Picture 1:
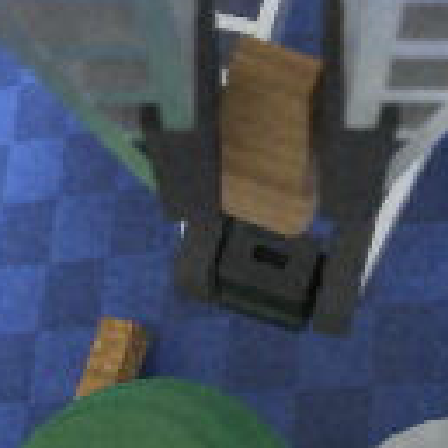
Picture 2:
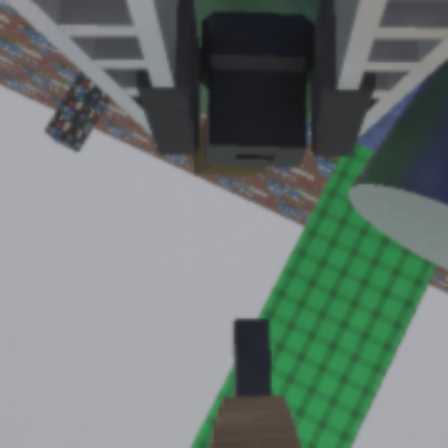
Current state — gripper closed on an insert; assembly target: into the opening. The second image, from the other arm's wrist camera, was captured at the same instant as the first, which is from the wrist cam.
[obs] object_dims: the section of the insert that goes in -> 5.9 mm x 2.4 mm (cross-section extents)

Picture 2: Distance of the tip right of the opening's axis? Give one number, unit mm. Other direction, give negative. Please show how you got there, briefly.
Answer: Tip at (251, 319), opening at (254, 157)
Gap along the axis ≈ 27.0 mm
Pushed straight in, it lands at (252, 161)
Its miss has a component of 1.9 px left
Scale that way ≈ 5.83 px/mm
Offset = 1.9 / 5.83 = 0.3 mm
So: -0.3
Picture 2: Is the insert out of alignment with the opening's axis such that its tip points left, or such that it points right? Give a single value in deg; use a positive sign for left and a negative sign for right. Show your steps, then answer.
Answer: Tip at (251, 319)
10 mm back along its center line: (252, 382)
If it were straight, that would be at (250, 382)
The difference has a component of 2.3 px right
At about 6.17 px/mm, that's 2.3 / 6.17 = 0.4 mm
Its tail end leans asin(0.4 / 10) = 2° that way, so its tip points left
So: +2
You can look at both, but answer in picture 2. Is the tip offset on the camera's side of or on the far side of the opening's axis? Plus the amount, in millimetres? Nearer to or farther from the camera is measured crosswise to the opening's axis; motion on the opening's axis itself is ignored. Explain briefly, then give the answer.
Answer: Picture 2: tip at (251, 319), opening at (254, 157)
Picture 1: tip at (262, 232), opening at (270, 256)
Let g be the gap along the axis, d the offset away from picture 2's camera, and s the offset to the right in picture 2
s ≈ -0.3 mm
In picture 2 it looks 26.8 mm out along the axis: 0.97 g + 0.26 d = 26.8
In picture 1 it looks 4.1 mm out along the axis: 0.25 g - 0.93 d - 0.28 s = 4.1
Solving: g = 26.9 mm, d = 2.9 mm
So: 2.9 mm to the far side
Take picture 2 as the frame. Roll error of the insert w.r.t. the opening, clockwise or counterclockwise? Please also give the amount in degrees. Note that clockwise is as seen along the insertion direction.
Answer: 3° clockwise
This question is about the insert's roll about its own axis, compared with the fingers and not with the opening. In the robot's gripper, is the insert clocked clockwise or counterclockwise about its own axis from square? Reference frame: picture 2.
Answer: clockwise
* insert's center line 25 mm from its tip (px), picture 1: (265, 189)
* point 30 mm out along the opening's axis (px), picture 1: (268, 211)
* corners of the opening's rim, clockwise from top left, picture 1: (256, 243), (289, 254), (284, 270), (250, 259)
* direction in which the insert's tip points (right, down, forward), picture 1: [-0.02, 0.27, 0.96]
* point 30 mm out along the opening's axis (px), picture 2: (252, 336)
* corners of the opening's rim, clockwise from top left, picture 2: (235, 154), (275, 155), (273, 160), (235, 158)
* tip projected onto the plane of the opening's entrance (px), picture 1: (264, 270)
